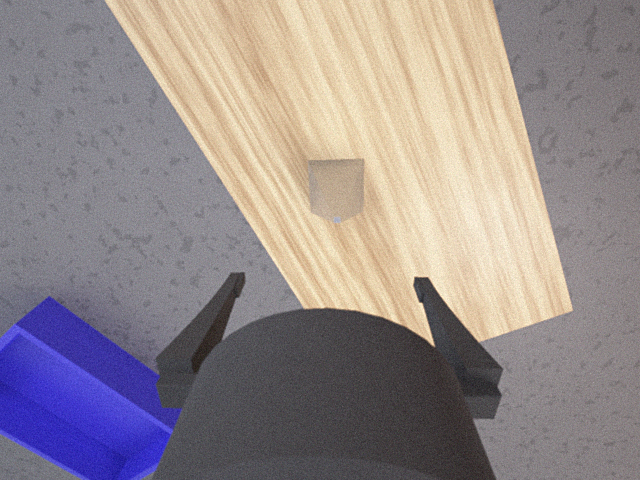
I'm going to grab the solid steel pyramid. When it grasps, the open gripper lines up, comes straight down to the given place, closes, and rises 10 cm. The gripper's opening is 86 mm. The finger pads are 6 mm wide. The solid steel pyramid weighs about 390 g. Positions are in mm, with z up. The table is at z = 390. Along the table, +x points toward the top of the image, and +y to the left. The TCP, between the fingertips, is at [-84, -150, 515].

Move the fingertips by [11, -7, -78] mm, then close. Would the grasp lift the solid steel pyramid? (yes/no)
yes

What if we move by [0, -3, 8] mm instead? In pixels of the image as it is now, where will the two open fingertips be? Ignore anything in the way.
[248, 285] and [423, 289]

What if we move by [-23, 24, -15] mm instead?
[213, 295] and [361, 299]

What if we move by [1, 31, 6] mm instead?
[181, 279] and [353, 284]

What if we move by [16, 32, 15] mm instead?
[166, 263] and [354, 268]

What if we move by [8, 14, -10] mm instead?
[221, 253] and [383, 256]

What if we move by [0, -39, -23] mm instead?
[321, 255] and [474, 259]

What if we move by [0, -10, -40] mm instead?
[276, 242] and [417, 245]
